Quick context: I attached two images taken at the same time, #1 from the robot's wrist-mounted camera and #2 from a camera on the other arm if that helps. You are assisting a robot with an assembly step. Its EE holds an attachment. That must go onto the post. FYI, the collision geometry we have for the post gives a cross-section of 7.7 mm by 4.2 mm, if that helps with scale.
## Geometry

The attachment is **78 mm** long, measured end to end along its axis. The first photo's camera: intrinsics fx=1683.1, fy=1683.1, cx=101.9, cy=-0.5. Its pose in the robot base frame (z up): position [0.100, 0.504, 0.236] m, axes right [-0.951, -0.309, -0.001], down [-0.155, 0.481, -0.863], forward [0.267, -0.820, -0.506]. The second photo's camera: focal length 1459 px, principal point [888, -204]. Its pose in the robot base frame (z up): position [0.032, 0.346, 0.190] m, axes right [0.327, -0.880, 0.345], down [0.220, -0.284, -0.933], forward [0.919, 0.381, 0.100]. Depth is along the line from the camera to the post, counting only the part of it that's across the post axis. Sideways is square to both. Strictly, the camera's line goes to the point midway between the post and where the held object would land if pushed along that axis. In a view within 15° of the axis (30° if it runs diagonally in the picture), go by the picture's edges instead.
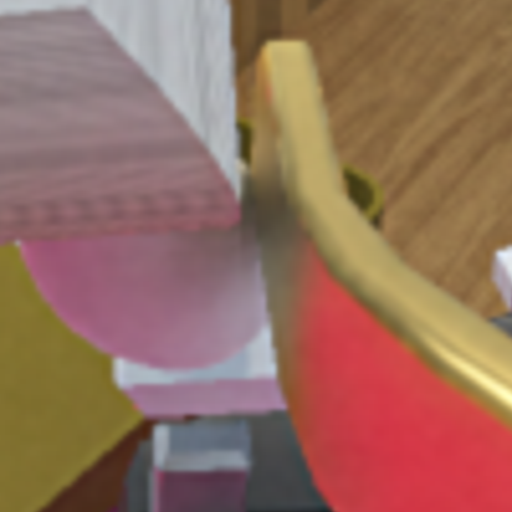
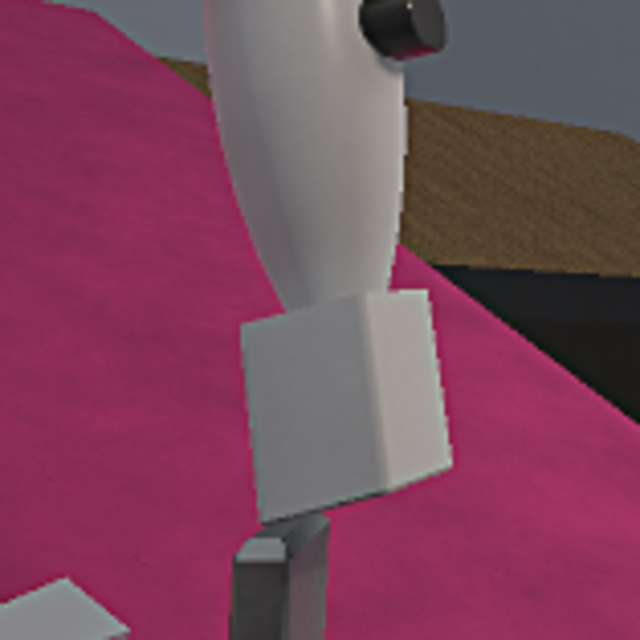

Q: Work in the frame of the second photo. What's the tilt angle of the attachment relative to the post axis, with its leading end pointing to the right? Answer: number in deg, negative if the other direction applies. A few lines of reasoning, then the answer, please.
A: Leading end at [361, 496]
30 mm back along its center line: [309, 74]
If it were straight, that would be at [380, 59]
The difference has a component of 70.5 px to the left
At about 14.42 px/mm, that's 70.5 / 14.42 = 4.9 mm
Its tail end leans asin(4.9 / 30) = 9° that way, so its leading end points to the right
Answer: 9
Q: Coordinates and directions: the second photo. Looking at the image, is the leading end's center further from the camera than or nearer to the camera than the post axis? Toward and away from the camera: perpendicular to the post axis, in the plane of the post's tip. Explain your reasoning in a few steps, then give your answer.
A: The second photo: leading end at [361, 496], post at [283, 522]
The first photo: leading end at [217, 358], post at [203, 439]
Let g be the gap along the axis, d the offset away from the second photo's camera, and s the offset to the right in the second photo
s ≈ 5.0 mm
In the second photo it looks 1.0 mm out along the axis: 0.95 g + 0.31 d - 0.01 s = 1.0
In the first photo it looks 0.4 mm across the axis (right is positive): -0.86 d - 0.5 s = 0.4
Solving: g = 2.2 mm, d = -3.4 mm
Answer: nearer
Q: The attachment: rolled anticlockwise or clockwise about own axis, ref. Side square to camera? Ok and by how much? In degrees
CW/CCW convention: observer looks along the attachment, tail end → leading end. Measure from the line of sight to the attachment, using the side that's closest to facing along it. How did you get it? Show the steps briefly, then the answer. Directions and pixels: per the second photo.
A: Across its leading end, its midline runs from [298, 513] to [424, 480]
Square to the camera, that would run from [292, 516] to [428, 477]
So it's rolled about 23° clockwise
Answer: 23 degrees clockwise
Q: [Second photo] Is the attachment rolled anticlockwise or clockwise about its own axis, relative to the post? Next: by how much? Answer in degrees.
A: 3 degrees clockwise
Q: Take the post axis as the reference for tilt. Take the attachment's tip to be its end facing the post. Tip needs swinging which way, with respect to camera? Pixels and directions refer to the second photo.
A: Away from the camera.
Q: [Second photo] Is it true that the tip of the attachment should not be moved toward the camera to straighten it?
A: Yes
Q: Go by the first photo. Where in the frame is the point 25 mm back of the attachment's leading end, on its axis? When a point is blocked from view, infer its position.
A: [172, 277]
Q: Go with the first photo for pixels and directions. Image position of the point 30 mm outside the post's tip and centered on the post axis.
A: [224, 242]
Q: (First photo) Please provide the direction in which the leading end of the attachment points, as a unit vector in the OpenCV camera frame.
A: [0.18, 0.41, 0.89]
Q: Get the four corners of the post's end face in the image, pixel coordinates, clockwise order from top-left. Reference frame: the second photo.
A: [245, 539], [281, 507], [319, 506], [285, 539]
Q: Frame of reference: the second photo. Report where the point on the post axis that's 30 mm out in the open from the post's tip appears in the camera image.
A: [305, 89]
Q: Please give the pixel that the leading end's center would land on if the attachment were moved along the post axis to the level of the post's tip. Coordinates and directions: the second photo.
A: [360, 531]
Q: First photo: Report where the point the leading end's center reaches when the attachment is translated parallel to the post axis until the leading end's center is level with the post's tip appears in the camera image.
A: [215, 371]
